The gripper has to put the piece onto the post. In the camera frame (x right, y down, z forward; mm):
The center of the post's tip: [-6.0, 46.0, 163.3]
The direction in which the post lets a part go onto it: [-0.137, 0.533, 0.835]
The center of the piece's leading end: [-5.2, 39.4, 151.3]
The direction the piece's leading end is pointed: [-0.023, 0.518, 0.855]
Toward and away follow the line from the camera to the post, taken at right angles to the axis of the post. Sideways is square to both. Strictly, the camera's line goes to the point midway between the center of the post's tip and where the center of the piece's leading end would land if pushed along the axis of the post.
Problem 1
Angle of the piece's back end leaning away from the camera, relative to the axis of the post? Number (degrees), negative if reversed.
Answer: -3
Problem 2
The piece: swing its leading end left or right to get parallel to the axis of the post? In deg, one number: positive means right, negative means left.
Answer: -6
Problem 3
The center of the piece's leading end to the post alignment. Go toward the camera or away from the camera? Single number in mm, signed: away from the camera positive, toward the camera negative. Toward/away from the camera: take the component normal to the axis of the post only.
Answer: +1.1
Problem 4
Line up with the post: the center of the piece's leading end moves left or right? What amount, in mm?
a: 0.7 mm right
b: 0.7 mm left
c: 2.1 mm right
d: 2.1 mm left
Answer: a
